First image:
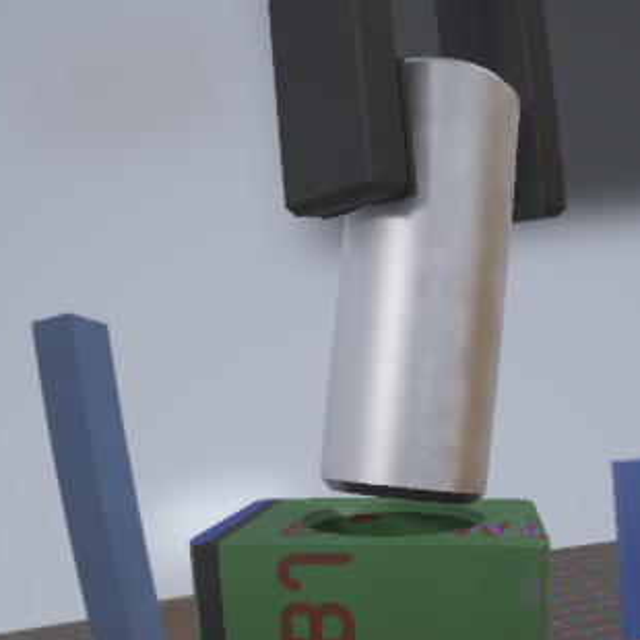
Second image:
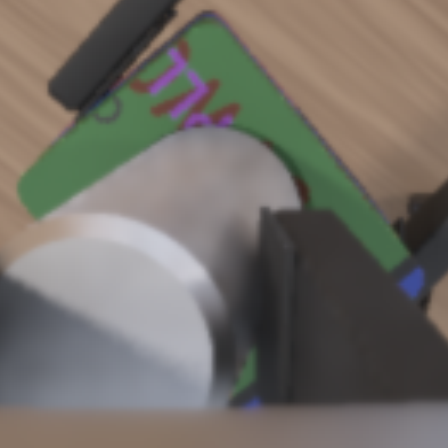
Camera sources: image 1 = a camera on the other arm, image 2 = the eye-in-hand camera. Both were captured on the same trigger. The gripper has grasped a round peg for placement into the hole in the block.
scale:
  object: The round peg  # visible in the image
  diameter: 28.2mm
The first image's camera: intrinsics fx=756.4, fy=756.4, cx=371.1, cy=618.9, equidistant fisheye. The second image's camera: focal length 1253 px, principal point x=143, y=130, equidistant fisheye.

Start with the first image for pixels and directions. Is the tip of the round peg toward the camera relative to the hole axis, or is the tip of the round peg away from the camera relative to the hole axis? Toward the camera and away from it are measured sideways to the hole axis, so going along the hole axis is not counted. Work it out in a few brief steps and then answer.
Tip at x=401, y=496, hole at x=392, y=517
Gap along the axis ≈ 3.9 mm
Pushed straight in, it lands at x=401, y=518
Its miss has a component of 1.5 px toward the camera
Scale that way ≈ 1.06 px/mm
Offset = 1.5 / 1.06 = 1.4 mm
Final answer: toward

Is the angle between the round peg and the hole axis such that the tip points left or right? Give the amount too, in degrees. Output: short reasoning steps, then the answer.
Tip at x=401, y=496
50 mm back along its center line: x=429, y=212
If it were straight, that would be at x=395, y=202
The difference has a component of 34.7 px right
At about 5.97 px/mm, that's 34.7 / 5.97 = 5.8 mm
Its back end leans asin(5.8 / 50) = 7° that way, so its tip points left
Final answer: 7° left

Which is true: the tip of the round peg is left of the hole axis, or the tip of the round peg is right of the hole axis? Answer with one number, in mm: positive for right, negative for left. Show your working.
Tip at x=401, y=496, hole at x=392, y=517
Gap along the axis ≈ 3.9 mm
Pushed straight in, it lands at x=401, y=518
Its miss has a component of 9.0 px right
Scale that way ≈ 5.84 px/mm
Offset = 9.0 / 5.84 = 1.5 mm
Final answer: 1.5

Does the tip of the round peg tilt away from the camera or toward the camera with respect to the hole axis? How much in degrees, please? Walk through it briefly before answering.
If it were straight, the round peg would be seen about 81° from end-on
It's seen about 87° from end-on
Its back end leans 87 - 81 = 6° away from the camera, so its tip points toward the camera
Final answer: 6° toward
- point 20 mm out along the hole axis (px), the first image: x=390, y=400
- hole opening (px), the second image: x=213, y=223
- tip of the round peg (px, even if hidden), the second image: x=212, y=215
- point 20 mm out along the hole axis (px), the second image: x=213, y=251
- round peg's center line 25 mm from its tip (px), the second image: x=183, y=249
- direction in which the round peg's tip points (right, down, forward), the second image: [0.21, -0.12, 0.97]
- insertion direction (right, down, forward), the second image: [0.05, -0.13, 0.99]
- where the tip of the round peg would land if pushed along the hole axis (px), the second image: x=212, y=210
